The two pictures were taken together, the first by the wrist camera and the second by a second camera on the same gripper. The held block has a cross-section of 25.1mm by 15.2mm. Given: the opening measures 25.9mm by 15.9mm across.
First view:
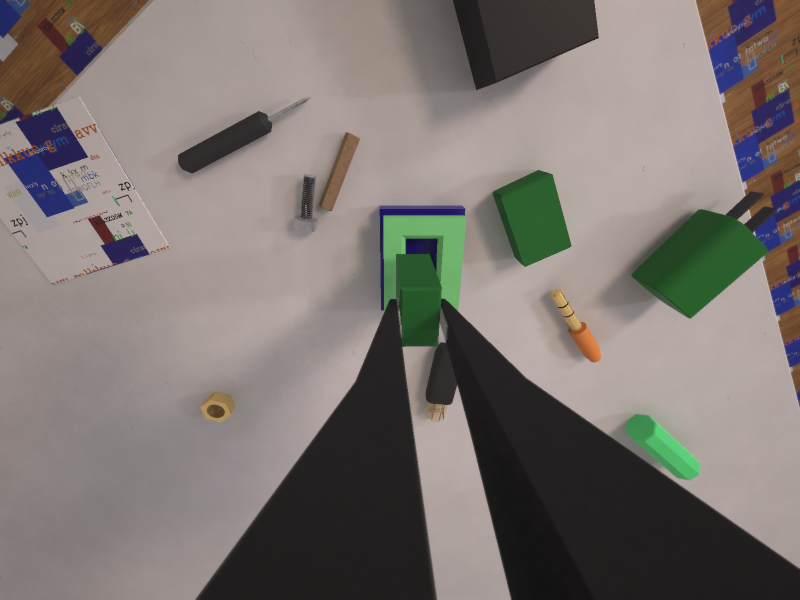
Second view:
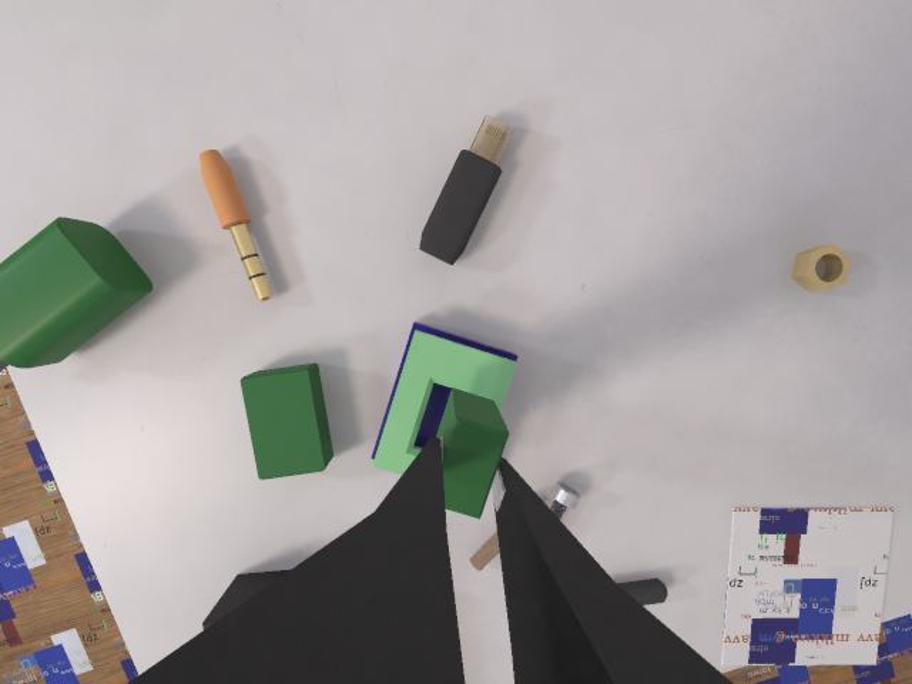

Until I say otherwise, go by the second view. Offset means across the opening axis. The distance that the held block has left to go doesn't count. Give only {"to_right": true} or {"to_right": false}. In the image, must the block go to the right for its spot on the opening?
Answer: {"to_right": false}
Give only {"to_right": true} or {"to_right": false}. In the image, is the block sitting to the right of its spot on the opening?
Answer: {"to_right": true}
